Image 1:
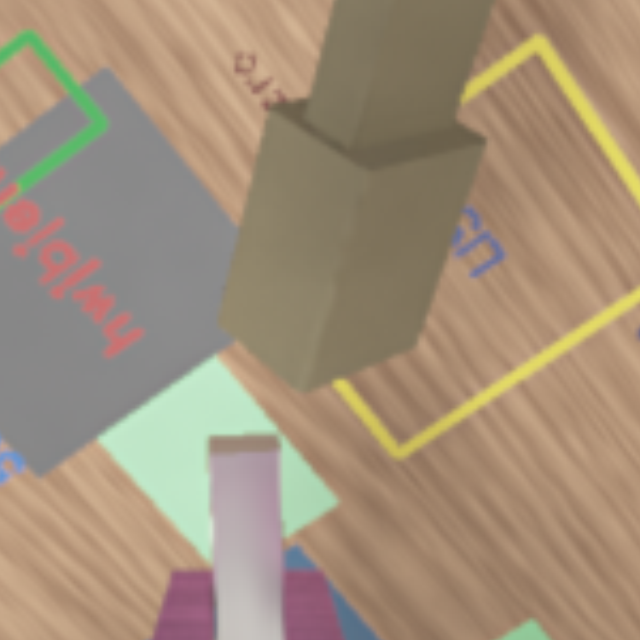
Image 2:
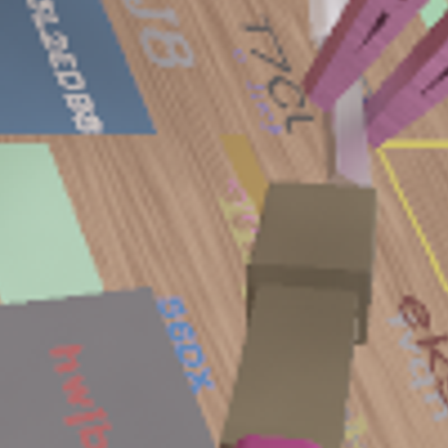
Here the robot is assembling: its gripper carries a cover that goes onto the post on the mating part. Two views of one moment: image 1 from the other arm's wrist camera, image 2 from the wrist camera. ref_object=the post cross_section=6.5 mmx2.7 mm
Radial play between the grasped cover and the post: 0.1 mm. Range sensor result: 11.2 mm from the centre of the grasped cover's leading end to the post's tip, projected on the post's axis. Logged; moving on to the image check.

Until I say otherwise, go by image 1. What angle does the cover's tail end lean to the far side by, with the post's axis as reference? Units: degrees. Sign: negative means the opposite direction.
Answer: -4
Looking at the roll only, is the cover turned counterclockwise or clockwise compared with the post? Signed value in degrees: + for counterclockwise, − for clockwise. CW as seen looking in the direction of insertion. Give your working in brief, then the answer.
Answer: Across its leading end, its midline runs from (275, 302) to (363, 372)
Matched to the post, that would run from (311, 300) to (325, 375)
So it's rolled about 38° counterclockwise
Final answer: +38
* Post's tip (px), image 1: (243, 443)
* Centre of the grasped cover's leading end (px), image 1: (317, 336)
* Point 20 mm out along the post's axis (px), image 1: (237, 238)
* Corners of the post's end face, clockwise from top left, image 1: (206, 436), (279, 432), (281, 450), (207, 455)
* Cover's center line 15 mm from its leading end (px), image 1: (363, 179)
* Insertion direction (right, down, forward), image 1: [0.02, 0.90, 0.43]
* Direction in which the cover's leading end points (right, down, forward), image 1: [-0.21, 0.85, 0.47]
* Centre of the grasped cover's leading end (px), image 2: (322, 217)
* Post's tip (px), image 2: (349, 188)
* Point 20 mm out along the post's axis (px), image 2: (357, 292)
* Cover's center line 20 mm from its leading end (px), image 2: (307, 305)
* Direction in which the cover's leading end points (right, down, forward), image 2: [0.13, -0.49, 0.86]
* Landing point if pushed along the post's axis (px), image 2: (319, 162)
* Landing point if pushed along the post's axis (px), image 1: (317, 446)
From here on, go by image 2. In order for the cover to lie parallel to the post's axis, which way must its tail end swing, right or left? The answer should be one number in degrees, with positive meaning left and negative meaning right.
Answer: -6
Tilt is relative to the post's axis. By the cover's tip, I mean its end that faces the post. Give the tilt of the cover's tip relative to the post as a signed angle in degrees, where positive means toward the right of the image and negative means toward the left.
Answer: +6°
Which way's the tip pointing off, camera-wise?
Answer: Away from the camera.
